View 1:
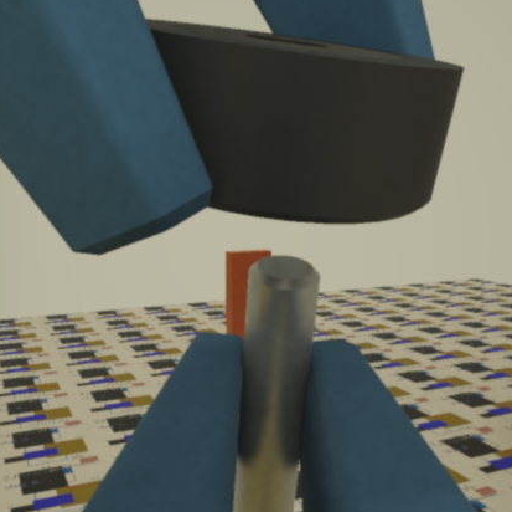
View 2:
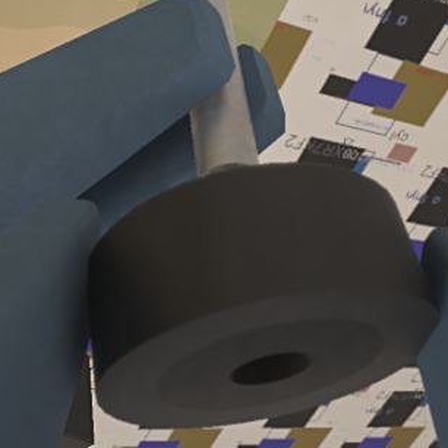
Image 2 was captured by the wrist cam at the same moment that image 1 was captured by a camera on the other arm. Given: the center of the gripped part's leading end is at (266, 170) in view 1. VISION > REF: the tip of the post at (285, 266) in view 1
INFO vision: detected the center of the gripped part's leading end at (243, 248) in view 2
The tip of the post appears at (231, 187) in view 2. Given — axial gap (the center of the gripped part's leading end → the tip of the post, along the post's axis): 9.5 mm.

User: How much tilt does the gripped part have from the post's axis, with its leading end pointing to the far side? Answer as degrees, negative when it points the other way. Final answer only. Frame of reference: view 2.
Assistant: -3.1
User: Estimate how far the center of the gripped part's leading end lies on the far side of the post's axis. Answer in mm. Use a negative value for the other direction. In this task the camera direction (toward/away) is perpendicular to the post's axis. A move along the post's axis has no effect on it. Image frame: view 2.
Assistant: -3.1
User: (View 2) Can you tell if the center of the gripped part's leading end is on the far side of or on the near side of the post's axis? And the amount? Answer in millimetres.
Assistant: Near side, 3.1 mm
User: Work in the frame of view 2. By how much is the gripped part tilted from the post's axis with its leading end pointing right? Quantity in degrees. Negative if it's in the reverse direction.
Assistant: -3.6
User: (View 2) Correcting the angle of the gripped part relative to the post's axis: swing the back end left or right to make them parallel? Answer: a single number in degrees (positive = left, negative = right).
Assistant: +3.6
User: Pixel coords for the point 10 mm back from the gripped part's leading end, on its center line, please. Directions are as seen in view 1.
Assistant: (281, 65)
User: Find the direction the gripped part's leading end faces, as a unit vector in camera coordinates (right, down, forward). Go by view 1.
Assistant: [-0.13, 0.93, 0.35]
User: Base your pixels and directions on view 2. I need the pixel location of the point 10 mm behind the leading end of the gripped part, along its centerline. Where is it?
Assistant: (265, 345)
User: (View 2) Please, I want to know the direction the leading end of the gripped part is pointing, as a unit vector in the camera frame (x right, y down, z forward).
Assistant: [-0.18, -0.75, 0.64]
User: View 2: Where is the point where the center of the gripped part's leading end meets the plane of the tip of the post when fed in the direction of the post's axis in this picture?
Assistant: (230, 171)
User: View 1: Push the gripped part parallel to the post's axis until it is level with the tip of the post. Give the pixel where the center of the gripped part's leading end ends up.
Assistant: (259, 258)
